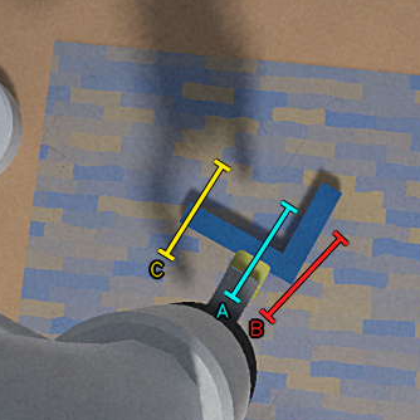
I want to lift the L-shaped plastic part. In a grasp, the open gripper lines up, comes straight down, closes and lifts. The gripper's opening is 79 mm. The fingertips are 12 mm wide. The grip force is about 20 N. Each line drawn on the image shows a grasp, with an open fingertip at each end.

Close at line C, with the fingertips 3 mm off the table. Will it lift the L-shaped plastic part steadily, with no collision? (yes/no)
yes
